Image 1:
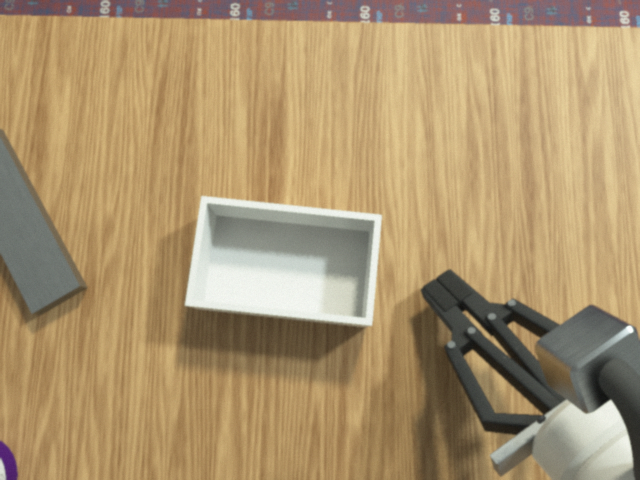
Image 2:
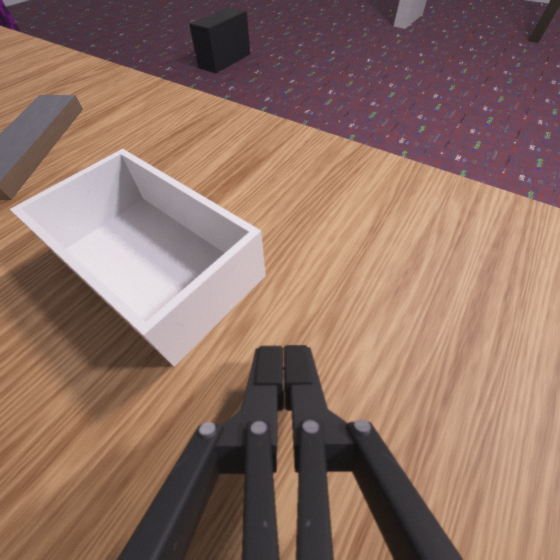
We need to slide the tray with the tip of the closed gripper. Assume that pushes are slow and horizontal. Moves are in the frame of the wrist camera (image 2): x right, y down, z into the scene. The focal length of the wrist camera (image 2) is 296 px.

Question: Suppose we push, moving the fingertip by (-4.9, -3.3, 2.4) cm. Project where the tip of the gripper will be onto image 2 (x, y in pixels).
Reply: (191, 284)

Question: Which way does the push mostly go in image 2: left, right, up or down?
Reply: left

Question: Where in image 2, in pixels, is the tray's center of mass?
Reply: (148, 249)

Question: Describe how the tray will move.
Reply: It slides along with almost no turn.

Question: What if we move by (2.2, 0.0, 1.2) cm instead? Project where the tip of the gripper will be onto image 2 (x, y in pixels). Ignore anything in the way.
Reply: (327, 351)
